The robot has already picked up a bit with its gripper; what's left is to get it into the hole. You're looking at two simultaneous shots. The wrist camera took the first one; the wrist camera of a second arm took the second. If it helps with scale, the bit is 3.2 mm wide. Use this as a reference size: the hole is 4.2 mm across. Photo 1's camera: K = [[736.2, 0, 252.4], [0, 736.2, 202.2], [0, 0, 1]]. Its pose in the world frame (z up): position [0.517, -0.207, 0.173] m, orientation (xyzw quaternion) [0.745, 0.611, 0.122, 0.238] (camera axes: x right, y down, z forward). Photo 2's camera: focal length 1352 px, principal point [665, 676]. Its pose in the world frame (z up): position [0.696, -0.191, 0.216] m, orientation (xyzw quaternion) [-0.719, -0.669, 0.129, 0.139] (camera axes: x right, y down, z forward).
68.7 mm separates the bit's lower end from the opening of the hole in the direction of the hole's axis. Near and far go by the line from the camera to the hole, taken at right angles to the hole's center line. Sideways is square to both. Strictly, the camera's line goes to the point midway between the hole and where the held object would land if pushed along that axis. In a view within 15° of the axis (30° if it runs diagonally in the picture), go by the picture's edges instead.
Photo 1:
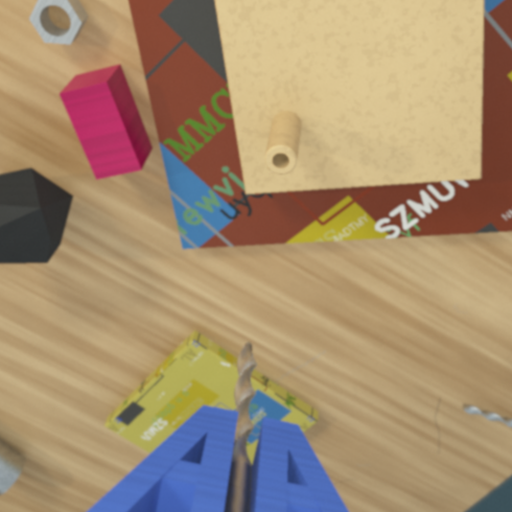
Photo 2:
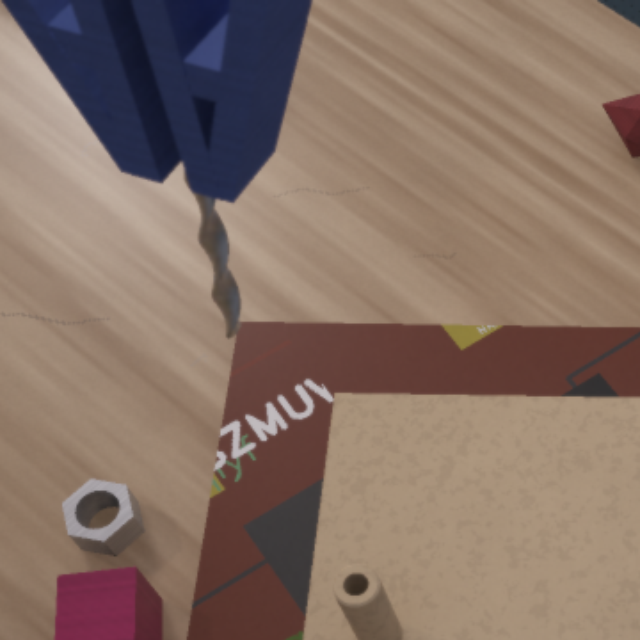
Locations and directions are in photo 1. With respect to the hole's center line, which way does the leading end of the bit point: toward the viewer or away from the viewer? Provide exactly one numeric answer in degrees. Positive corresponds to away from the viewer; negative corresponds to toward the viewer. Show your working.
Leading end at [248, 350]
30 mm back along its center line: [238, 475]
If it were straight, that would be at [221, 508]
The difference has a component of 31.4 px toward the viewer
At about 5.19 px/mm, that's 31.4 / 5.19 = 6.1 mm
Its tail end leans asin(6.1 / 30) = 12° that way, so its leading end points away from the viewer
Answer: 12
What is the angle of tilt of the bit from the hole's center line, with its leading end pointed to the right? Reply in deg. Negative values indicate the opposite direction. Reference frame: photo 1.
-3
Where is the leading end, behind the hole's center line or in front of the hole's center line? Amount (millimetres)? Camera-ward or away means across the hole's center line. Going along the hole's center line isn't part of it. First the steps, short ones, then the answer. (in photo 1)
Photo 1: leading end at [248, 350], hole at [280, 160]
Photo 2: leading end at [233, 329], hole at [355, 584]
Let g be the gap along the axis, d the offset away from photo 1's camera, and s the offset to the right in photo 1
s ≈ -0.1 mm
In photo 1 it looks 31.3 mm out along the axis: 0.46 g + 0.89 d = 31.3
In photo 2 it looks 33.2 mm out along the axis: 0.48 g - 0.63 d - 0.61 s = 33.2
Solving: g = 68.6 mm, d = -0.3 mm
Answer: 0.3 mm in front
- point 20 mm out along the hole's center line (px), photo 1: [273, 202]
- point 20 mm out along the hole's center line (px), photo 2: [327, 527]
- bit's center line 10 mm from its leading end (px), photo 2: [218, 262]
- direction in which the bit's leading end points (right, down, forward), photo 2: [-0.10, 0.53, 0.84]
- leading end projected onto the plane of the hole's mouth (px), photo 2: [356, 582]
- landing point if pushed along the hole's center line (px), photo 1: [280, 159]
